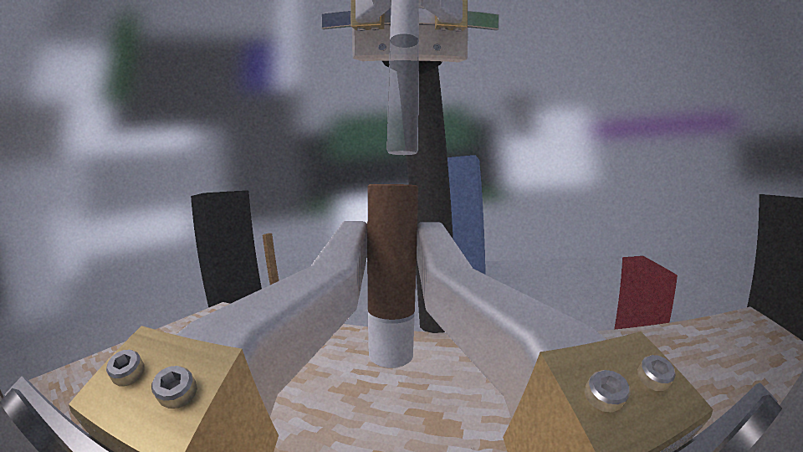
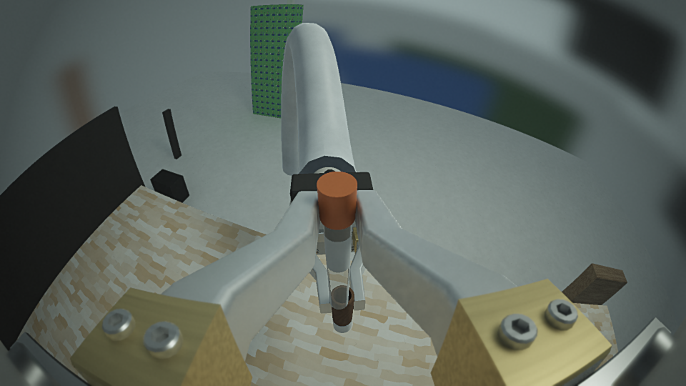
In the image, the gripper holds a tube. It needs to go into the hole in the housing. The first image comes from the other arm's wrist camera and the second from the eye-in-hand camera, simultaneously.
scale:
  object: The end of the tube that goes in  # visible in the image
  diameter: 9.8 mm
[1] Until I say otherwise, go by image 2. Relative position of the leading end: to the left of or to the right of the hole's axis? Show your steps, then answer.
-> Leading end at x=339, y=302, hole at x=342, y=295
Gap along the axis ≈ 10.4 mm
Pushed straight in, it lands at x=339, y=309
Its miss has a component of 3.3 px to the left
Scale that way ≈ 1.72 px/mm
Offset = 3.3 / 1.72 = 1.9 mm
So: left

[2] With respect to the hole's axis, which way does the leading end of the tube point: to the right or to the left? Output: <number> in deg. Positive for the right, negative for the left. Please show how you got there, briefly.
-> Leading end at x=339, y=302
50 mm back along its center line: x=338, y=248
If it were straight, that would be at x=337, y=247
The difference has a component of 0.2 px to the right
At about 2.63 px/mm, that's 0.2 / 2.63 = 0.1 mm
Its tail end leans asin(0.1 / 50) = 0° that way
So: 0

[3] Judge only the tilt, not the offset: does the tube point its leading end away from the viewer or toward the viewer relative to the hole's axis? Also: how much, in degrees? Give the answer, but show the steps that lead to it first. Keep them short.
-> If it were straight, the tube would be seen about 25° from end-on
It's seen about 24° from end-on
Its tail end leans 25 - 24 = 1° toward the viewer, so its leading end points away from the viewer
So: 1° away

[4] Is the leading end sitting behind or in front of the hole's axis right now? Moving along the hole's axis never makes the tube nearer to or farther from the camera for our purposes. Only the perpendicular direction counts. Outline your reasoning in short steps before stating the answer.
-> Image 2: leading end at x=339, y=302, hole at x=342, y=295
Image 1: leading end at x=402, y=153, hole at x=393, y=184
Let g be the gap along the axis, d the offset away from image 2's camera, and s the offset to the right in image 2
s ≈ -1.9 mm
In image 2 it looks -3.8 mm out along the axis: 0.44 g + 0.9 d + 0.01 s = -3.8
In image 1 it looks 10.1 mm out along the axis: 1.0 g + 0.03 d = 10.1
Solving: g = 10.4 mm, d = -9.3 mm
So: in front
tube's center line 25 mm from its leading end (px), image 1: x=403, y=79
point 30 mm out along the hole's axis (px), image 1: x=395, y=84
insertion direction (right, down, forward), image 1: [-0.02, 0.99, 0.11]
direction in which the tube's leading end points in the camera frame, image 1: [-0.02, 1.00, 0.10]
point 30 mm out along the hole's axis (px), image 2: x=342, y=268
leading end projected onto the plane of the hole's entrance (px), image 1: x=401, y=185
